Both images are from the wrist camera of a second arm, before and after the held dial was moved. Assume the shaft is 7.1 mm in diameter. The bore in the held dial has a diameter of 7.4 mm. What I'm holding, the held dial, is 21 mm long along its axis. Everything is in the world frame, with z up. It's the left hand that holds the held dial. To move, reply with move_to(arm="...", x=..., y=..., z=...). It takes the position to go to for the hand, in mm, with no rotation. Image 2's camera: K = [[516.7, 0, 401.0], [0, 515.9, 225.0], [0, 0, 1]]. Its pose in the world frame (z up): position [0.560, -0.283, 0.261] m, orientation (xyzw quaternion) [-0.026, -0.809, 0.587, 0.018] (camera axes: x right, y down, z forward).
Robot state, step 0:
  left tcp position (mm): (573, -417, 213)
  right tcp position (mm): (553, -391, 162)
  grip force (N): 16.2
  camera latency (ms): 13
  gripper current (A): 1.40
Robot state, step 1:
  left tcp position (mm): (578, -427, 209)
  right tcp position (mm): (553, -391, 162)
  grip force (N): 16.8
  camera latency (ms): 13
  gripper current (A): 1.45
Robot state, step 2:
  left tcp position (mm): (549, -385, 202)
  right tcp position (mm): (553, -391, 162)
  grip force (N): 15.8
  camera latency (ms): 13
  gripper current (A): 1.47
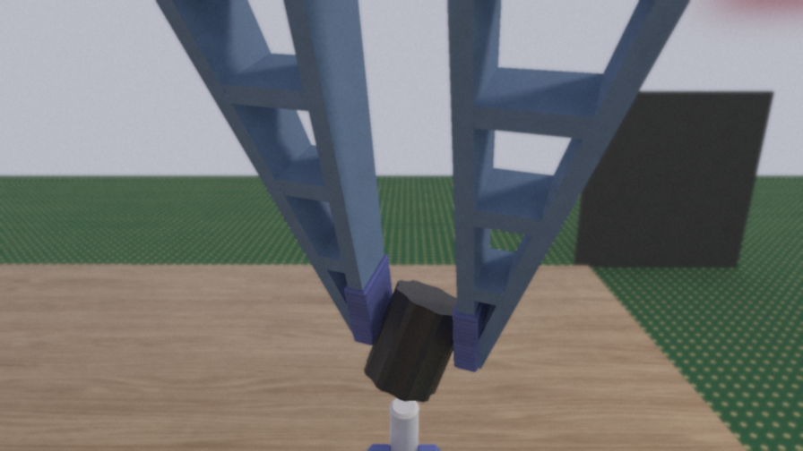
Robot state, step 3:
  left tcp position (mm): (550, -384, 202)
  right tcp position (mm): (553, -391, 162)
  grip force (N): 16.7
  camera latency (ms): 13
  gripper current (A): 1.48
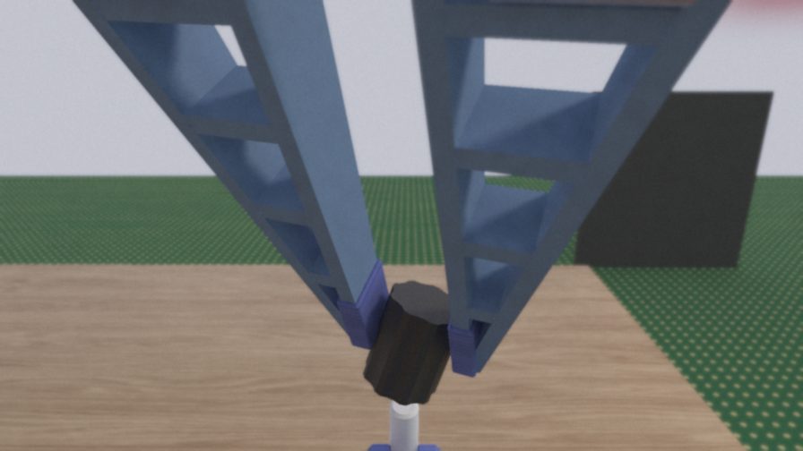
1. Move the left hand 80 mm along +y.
move_to(arm="left", x=550, y=-304, z=202)
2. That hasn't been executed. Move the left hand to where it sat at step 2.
move_to(arm="left", x=549, y=-385, z=202)
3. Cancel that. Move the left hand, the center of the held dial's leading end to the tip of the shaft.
move_to(arm="left", x=548, y=-390, z=191)
